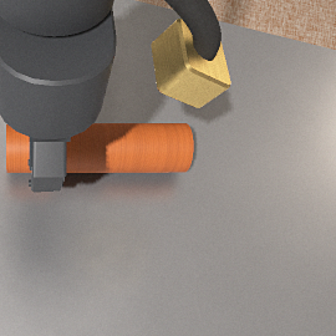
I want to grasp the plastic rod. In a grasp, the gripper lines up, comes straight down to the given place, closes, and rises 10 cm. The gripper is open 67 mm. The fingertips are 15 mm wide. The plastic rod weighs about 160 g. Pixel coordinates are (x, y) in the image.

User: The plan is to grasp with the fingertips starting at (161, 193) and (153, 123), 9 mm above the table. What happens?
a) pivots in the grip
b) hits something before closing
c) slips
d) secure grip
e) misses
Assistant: d
